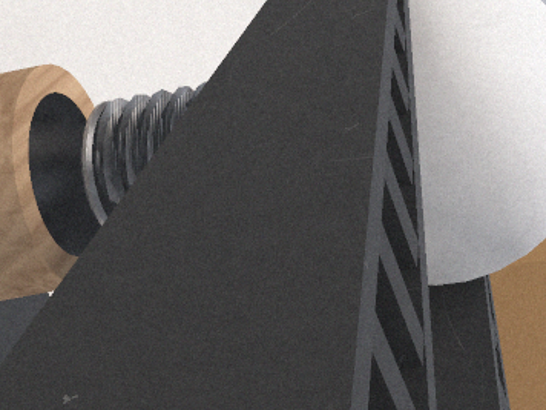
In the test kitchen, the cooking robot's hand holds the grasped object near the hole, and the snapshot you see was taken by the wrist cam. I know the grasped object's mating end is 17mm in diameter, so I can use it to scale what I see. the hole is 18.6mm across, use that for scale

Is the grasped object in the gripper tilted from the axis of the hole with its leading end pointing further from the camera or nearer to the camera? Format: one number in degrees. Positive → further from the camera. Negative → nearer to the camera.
4
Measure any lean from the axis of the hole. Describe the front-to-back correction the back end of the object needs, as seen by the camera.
Leaning away from the camera
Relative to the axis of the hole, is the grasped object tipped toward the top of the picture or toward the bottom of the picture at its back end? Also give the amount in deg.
2 deg down
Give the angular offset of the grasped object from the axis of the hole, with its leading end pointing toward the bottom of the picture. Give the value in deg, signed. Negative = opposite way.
-2
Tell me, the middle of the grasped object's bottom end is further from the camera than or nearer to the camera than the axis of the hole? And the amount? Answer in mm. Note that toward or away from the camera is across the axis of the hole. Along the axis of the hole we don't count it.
5.3 mm further
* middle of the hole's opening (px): (69, 173)
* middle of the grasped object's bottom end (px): (113, 170)
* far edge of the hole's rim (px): (102, 167)
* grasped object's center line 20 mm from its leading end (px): (276, 144)
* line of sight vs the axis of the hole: 66 deg
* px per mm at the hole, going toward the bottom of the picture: 8.9
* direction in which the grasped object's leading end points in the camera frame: [-0.97, 0.16, 0.15]
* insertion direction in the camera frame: [-0.98, 0.19, 0.09]
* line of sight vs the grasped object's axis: 64 deg
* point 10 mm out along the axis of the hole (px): (154, 157)
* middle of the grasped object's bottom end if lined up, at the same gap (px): (94, 168)
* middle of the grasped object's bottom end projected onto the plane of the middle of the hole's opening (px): (89, 175)
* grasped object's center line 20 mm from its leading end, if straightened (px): (278, 138)
